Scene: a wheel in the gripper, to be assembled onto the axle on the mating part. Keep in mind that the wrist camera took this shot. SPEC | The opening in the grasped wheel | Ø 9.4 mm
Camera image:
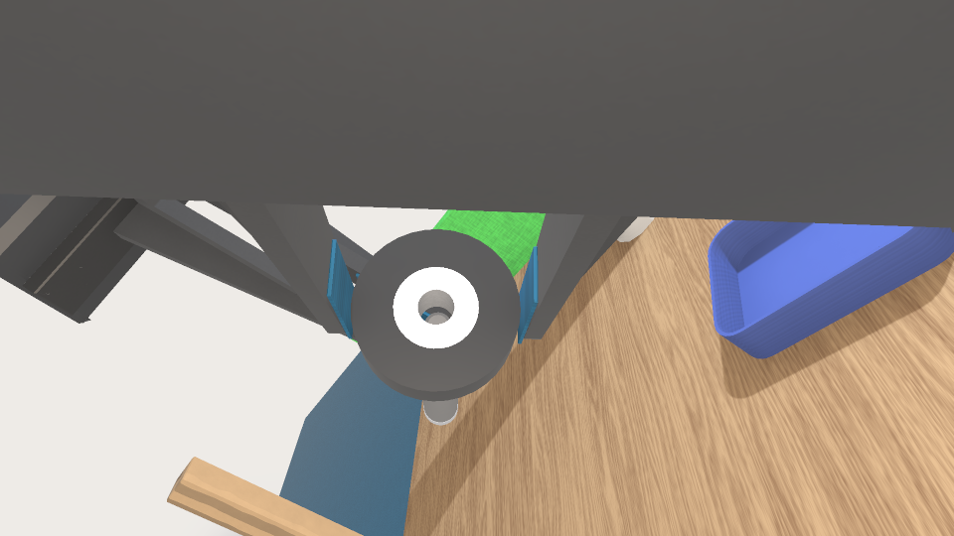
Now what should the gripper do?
It's lined up and straight, so slide it straight on.
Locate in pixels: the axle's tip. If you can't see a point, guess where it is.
[437, 324]
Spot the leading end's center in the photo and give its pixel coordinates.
[436, 322]
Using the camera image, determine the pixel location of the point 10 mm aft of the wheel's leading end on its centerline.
[436, 312]
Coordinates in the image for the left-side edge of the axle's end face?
[427, 324]
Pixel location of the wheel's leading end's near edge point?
[439, 401]
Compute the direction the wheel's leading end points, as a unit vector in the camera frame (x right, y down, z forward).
[-0.05, 0.35, 0.93]
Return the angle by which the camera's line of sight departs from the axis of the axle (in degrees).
16°
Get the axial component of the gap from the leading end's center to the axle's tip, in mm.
0.2 mm
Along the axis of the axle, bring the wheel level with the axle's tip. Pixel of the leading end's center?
[436, 323]
